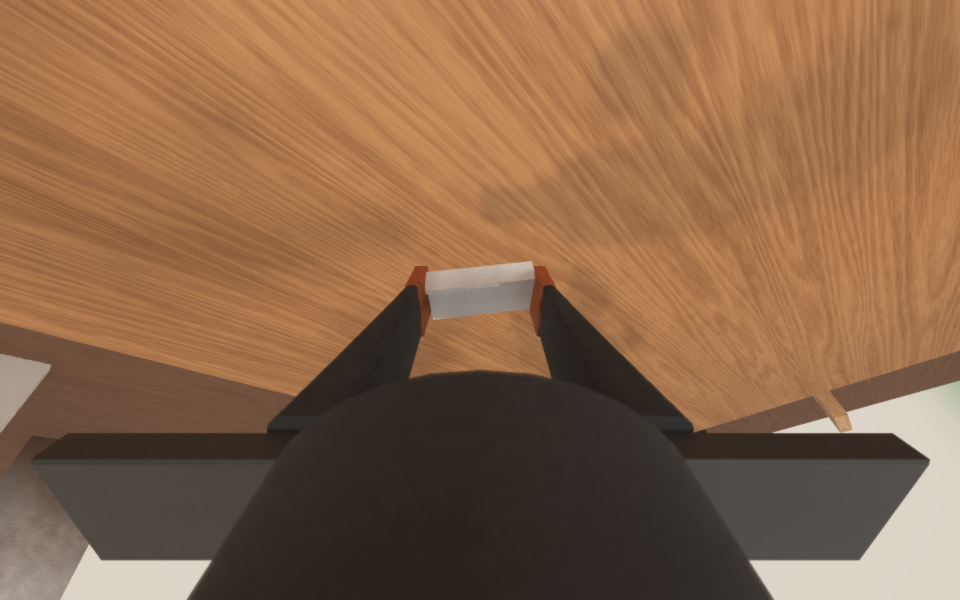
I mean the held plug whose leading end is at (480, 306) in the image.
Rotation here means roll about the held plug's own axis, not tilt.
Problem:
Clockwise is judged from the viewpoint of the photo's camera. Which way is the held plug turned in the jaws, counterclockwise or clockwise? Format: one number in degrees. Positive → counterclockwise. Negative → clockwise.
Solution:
8

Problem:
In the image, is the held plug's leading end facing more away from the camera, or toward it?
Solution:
away
